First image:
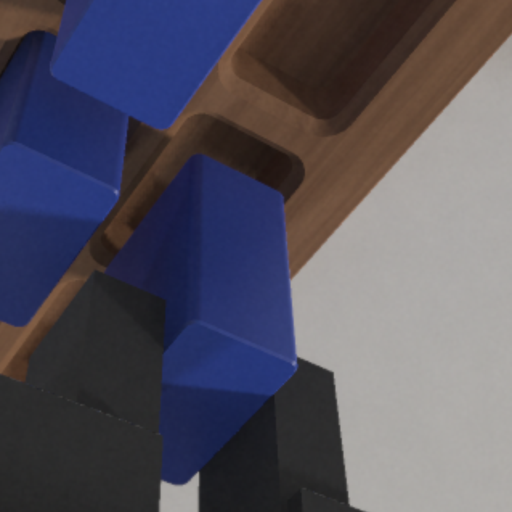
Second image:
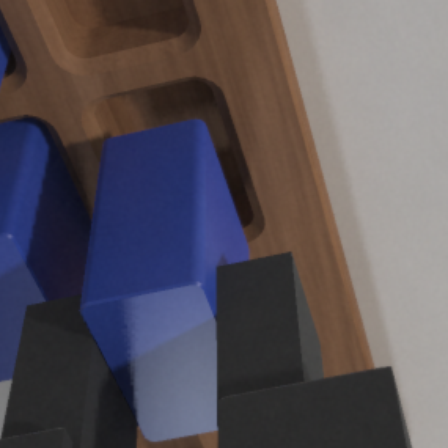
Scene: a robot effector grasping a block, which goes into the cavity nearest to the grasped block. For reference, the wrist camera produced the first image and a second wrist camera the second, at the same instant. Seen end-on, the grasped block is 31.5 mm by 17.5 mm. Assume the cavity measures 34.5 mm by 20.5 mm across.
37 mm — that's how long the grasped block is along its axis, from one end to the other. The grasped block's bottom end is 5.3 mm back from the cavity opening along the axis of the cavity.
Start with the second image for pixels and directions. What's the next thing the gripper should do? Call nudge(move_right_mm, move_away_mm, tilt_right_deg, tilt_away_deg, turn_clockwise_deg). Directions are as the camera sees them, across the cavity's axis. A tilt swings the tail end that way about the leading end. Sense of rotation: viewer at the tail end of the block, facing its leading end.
nudge(-0.4, -0.9, 0, 0, 0)
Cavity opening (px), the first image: (194, 211)
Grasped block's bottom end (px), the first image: (191, 235)
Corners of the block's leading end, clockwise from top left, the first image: (195, 148), (287, 194), (188, 312), (100, 275)
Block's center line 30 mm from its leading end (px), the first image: (187, 373)
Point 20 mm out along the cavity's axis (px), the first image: (192, 294)
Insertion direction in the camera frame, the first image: [-0.03, -0.59, 0.80]
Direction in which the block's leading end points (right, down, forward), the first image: [-0.03, -0.59, 0.80]
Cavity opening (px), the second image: (177, 174)
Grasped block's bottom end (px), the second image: (178, 198)
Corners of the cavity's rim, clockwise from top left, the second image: (87, 110), (207, 82), (257, 232), (150, 255)
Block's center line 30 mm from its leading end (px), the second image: (174, 332)
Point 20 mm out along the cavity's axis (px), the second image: (174, 255)
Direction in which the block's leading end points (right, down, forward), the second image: [-0.03, -0.59, 0.80]
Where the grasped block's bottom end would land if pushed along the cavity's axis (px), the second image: (179, 178)
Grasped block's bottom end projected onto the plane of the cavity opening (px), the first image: (192, 215)
